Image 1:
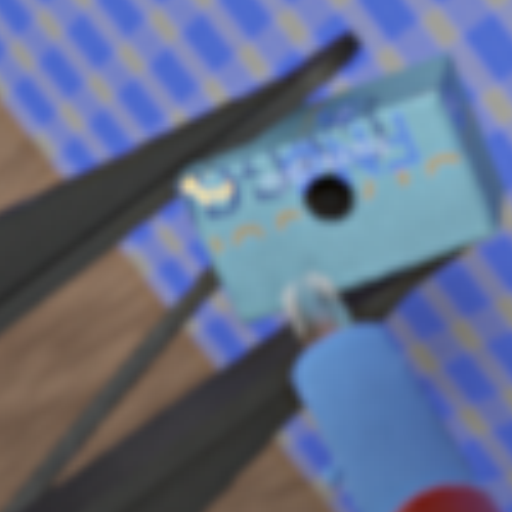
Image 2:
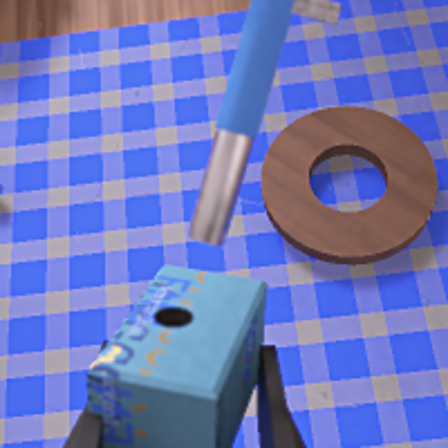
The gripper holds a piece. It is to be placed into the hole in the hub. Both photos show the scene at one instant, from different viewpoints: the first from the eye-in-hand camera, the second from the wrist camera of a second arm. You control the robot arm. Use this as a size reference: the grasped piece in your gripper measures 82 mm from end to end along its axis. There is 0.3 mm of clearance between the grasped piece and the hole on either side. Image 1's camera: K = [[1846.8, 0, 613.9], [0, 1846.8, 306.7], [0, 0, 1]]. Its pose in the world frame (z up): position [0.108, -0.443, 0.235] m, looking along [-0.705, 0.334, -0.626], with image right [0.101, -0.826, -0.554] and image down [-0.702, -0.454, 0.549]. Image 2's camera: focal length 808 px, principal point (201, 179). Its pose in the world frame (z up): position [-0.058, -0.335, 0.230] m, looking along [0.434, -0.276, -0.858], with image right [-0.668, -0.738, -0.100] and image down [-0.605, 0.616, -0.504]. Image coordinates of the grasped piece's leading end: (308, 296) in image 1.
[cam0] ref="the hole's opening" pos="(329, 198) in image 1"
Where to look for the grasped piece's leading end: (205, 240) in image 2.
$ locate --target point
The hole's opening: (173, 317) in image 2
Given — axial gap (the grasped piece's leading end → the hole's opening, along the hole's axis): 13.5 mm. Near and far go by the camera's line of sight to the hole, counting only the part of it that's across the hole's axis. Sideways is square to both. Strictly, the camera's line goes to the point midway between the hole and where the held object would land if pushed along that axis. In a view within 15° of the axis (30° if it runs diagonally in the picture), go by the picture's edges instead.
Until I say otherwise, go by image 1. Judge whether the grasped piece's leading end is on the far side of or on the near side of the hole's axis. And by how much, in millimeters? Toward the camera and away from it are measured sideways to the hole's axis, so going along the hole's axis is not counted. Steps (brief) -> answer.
Image 1: tip at (308, 296), hole at (329, 198)
Image 2: tip at (205, 240), hole at (173, 317)
Let g be the gap along the axis, d the offset away from image 1's camera, and s the offset to the right in image 1
s ≈ 1.7 mm
In image 1 it looks 9.5 mm out along the axis: 0.36 g + 0.93 d - 0.01 s = 9.5
In image 2 it looks 9.5 mm out along the axis: 0.85 g - 0.46 d + 0.25 s = 9.5
Solving: g = 13.4 mm, d = 5.0 mm
=> Far side, 5.0 mm
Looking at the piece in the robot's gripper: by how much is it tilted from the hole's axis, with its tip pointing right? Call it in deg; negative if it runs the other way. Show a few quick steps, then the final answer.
Tip at (308, 296)
30 mm back along its center line: (387, 439)
If it were straight, that would be at (254, 437)
The difference has a component of 125.0 px right
At about 12.27 px/mm, that's 125.0 / 12.27 = 10.2 mm
Its tail end leans asin(10.2 / 30) = 20° that way, so its tip points left
=> -20
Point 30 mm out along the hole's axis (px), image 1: (282, 312)
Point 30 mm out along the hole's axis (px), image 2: (177, 104)
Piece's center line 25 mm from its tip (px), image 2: (261, 45)
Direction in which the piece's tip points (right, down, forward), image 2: [-0.27, 0.96, 0.11]
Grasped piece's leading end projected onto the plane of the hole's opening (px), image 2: (202, 332)
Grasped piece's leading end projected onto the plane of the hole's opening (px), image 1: (327, 246)
